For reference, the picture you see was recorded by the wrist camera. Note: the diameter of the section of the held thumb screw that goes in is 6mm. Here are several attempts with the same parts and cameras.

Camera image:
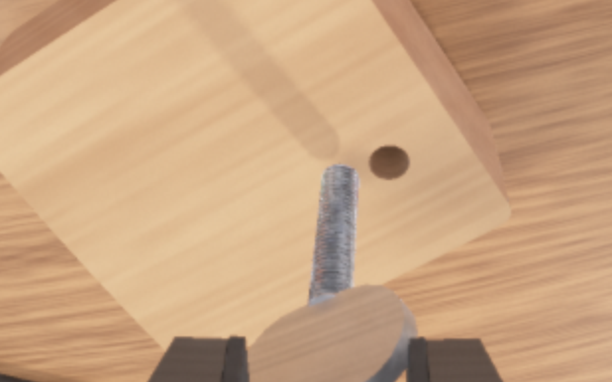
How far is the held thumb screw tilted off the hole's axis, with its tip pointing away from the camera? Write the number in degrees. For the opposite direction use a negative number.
-7

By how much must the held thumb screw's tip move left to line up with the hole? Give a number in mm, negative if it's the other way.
-7.6

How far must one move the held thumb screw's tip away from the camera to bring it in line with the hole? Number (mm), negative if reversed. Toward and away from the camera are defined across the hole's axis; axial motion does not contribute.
-0.5

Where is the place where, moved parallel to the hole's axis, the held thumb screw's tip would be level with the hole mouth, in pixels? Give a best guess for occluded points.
(340, 166)

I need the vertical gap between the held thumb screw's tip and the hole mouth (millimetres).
3.2 mm

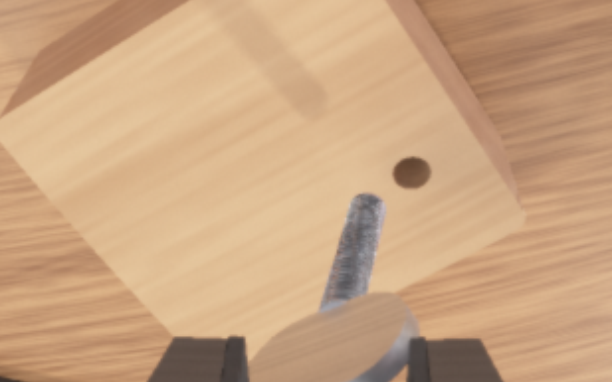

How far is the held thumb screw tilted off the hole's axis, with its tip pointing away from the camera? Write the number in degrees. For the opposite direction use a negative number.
2

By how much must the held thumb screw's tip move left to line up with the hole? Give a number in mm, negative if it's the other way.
-7.6

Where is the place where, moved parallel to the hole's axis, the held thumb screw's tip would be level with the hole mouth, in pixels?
(366, 174)

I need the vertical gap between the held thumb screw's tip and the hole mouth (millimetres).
9.7 mm

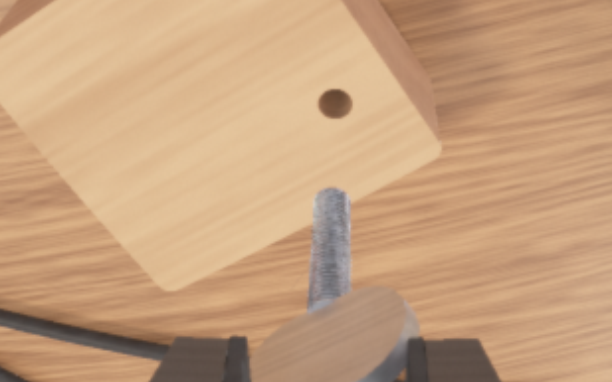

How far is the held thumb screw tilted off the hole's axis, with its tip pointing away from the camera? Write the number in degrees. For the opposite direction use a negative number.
0

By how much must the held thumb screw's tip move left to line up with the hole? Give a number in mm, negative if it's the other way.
0.0

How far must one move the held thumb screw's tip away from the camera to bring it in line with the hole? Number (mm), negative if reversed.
0.0

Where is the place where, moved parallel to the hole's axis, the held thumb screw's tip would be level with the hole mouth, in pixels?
(335, 104)

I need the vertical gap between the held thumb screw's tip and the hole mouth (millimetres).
32.1 mm

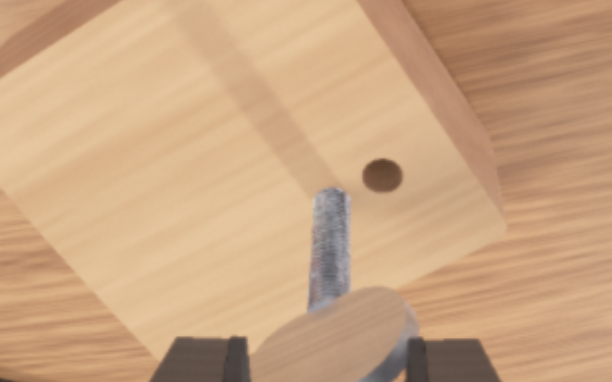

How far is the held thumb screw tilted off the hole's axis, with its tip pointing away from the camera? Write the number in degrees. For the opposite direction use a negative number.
0

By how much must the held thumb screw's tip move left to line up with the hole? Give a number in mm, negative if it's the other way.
-7.7

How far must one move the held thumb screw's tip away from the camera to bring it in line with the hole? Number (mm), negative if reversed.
-5.0

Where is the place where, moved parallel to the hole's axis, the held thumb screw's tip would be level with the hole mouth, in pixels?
(332, 200)

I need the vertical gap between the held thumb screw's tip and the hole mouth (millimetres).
0.2 mm

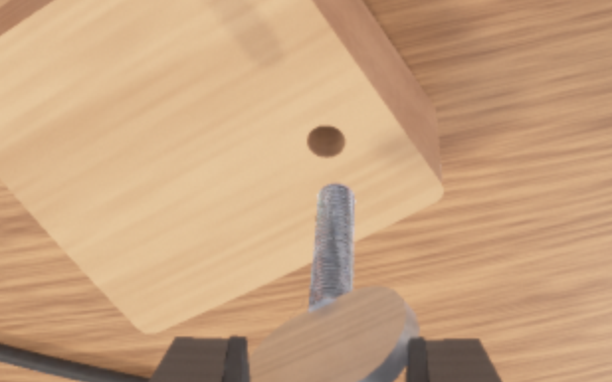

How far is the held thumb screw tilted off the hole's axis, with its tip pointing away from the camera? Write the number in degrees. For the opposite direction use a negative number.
0

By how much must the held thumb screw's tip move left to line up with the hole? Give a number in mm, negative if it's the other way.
2.3

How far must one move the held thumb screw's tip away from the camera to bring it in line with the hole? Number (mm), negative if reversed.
-1.8

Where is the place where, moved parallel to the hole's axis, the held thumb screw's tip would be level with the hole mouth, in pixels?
(339, 151)

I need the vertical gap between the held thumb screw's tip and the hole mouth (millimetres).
13.4 mm

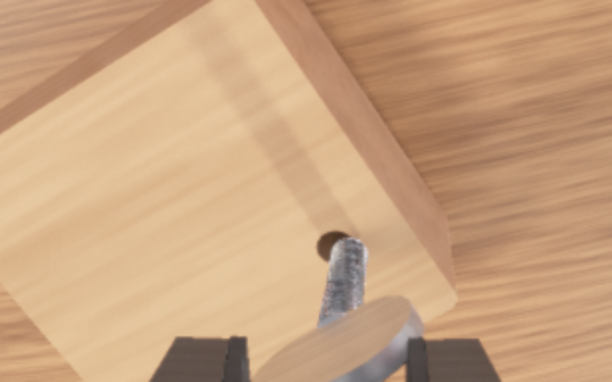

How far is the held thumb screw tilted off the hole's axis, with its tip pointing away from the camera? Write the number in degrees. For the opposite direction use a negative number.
8

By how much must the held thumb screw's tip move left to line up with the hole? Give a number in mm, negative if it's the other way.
2.4

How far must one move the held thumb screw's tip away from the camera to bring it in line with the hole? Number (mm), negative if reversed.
-0.1

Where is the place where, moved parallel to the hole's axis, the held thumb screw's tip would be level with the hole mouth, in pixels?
(350, 249)

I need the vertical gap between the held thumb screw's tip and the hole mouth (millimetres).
1.3 mm

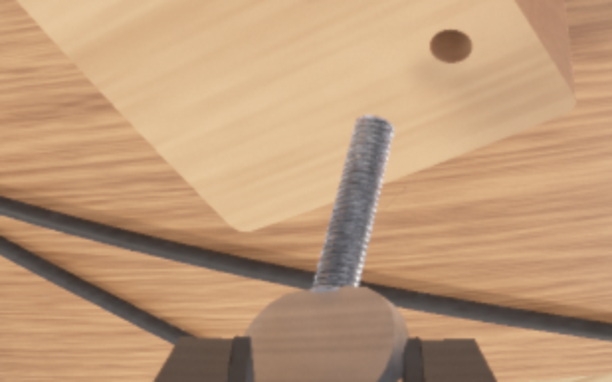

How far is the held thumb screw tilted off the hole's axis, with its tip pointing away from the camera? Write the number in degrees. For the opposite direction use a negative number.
-14

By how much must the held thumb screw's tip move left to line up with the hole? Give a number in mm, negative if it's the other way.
-10.2

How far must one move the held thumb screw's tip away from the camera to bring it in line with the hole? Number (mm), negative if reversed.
-6.2

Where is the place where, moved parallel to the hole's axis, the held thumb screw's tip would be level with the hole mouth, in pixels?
(381, 72)

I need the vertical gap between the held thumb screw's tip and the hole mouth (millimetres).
12.2 mm

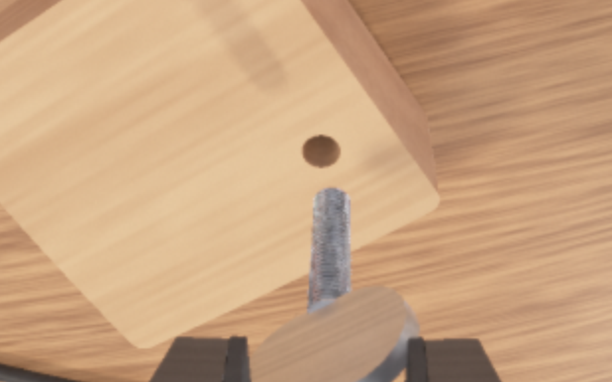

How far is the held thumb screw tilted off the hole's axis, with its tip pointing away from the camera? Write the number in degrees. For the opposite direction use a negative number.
0

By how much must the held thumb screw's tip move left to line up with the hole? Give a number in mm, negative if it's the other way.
2.1

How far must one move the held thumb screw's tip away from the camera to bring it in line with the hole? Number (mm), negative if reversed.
-2.1

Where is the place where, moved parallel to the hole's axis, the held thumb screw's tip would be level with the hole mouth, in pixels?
(333, 162)

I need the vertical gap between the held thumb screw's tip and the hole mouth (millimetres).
11.6 mm
